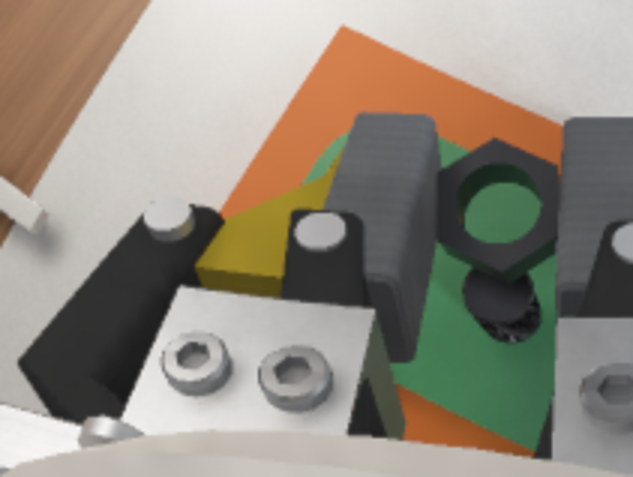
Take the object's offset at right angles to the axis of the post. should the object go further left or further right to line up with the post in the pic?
further left
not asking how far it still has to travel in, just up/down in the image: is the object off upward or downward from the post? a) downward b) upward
b
